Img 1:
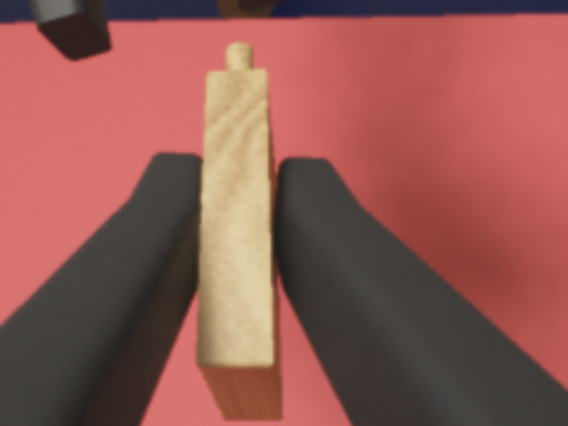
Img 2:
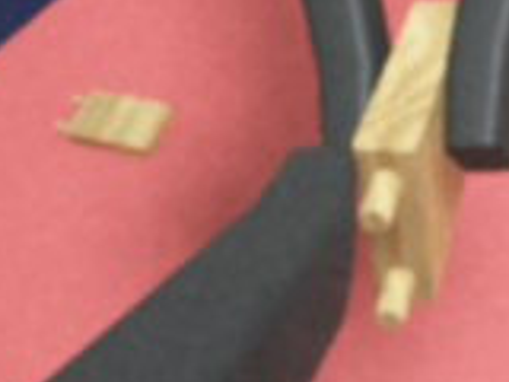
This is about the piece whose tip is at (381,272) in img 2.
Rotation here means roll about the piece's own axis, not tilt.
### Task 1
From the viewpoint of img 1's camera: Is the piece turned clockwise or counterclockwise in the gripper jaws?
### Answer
Counterclockwise

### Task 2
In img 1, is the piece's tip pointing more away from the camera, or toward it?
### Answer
Away

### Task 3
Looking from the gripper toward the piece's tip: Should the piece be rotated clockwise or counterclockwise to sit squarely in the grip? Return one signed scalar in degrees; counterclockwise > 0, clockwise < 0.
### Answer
-8

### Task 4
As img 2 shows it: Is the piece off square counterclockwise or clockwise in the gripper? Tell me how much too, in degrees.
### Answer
Clockwise, 8 deg

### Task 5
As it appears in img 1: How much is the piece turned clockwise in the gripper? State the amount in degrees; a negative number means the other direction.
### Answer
-8
